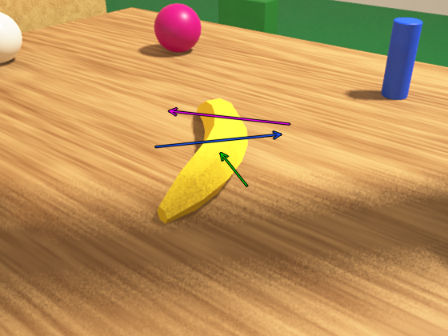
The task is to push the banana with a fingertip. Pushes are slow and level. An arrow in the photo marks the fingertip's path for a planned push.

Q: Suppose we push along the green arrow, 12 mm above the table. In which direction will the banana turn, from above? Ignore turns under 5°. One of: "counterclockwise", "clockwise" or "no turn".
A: clockwise
